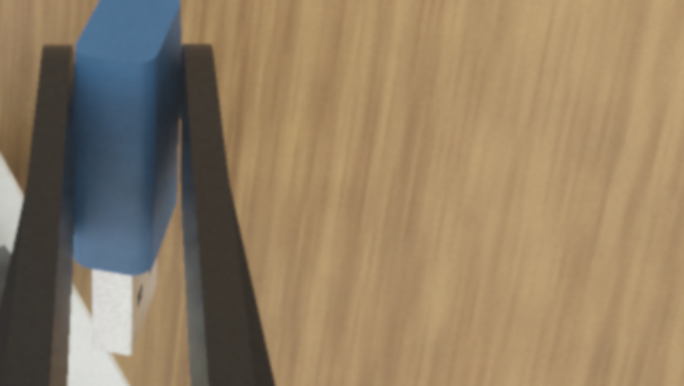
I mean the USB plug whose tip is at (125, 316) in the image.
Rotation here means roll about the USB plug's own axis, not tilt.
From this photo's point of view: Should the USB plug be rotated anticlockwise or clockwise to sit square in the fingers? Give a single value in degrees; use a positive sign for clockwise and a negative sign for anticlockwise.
-14
